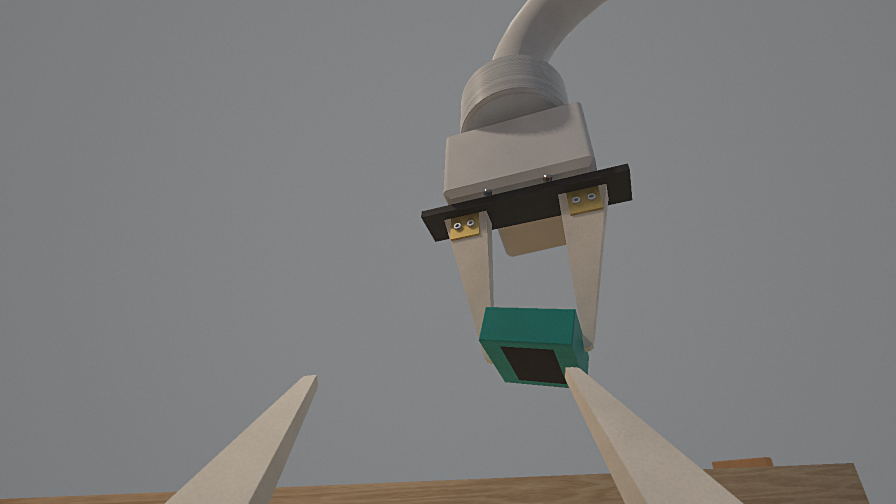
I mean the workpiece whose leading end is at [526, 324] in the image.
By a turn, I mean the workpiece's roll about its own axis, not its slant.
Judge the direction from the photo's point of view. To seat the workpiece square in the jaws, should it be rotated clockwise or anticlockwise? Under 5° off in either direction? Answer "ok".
Anticlockwise
